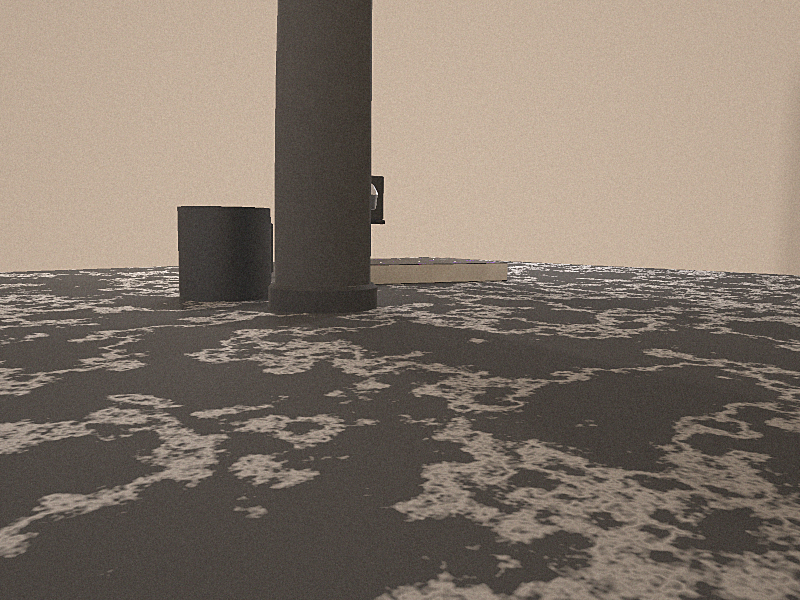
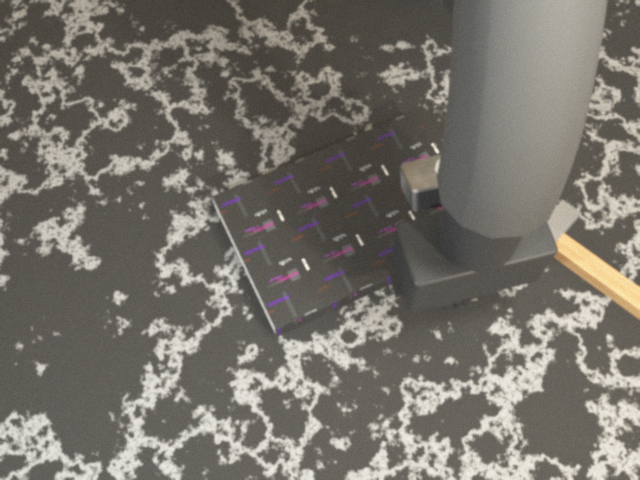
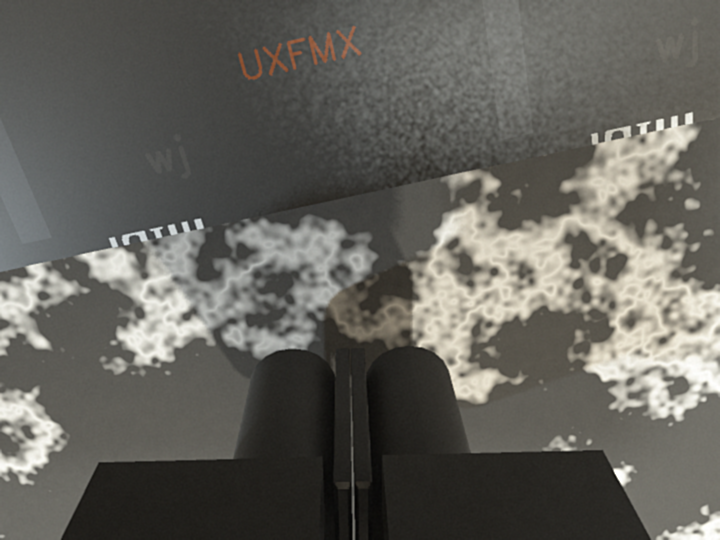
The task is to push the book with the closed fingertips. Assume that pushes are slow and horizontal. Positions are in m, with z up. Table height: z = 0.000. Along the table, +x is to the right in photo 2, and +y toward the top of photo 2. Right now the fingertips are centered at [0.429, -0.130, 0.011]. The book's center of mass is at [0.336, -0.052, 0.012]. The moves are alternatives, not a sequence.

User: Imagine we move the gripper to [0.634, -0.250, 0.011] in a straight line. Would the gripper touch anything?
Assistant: Yes

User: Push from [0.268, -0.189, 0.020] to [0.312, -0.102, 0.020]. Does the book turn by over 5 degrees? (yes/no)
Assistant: yes

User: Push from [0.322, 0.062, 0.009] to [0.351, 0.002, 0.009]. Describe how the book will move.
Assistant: It slides, and turns clockwise by about 15° (seen from above).

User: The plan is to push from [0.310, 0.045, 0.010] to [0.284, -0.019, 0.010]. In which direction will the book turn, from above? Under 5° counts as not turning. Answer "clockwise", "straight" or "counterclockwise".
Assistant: counterclockwise

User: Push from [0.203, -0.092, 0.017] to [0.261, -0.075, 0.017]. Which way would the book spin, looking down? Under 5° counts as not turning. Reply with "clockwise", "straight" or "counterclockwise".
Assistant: straight

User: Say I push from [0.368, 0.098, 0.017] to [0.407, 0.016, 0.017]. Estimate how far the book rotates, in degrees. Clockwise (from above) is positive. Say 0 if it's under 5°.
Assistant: 19

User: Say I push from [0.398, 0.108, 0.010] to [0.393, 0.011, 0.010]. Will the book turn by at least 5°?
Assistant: Yes

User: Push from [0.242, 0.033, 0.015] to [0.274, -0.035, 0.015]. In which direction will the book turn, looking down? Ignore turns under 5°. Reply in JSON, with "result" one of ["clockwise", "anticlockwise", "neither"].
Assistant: {"result": "anticlockwise"}

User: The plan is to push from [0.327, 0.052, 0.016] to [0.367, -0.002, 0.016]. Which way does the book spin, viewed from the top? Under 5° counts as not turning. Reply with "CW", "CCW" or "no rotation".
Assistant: CW

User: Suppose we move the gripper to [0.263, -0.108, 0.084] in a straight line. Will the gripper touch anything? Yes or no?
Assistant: No

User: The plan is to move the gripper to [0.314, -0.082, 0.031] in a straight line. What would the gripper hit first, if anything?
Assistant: The book
